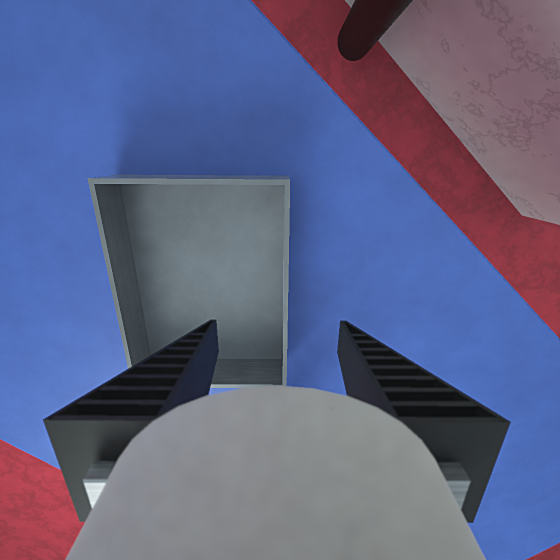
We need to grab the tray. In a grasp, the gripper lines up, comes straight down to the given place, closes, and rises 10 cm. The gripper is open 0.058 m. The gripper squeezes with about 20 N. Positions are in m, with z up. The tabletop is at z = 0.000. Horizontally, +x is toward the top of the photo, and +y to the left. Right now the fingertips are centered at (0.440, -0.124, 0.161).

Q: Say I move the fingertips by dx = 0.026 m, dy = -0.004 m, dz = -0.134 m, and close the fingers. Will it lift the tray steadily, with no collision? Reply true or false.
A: true

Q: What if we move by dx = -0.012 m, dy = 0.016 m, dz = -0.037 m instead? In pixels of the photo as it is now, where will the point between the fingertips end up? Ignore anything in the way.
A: (252, 319)

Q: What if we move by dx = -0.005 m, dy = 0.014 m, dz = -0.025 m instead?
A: (253, 319)

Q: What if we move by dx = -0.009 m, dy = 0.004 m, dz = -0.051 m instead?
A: (271, 305)

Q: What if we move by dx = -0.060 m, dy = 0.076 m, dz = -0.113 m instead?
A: (192, 325)
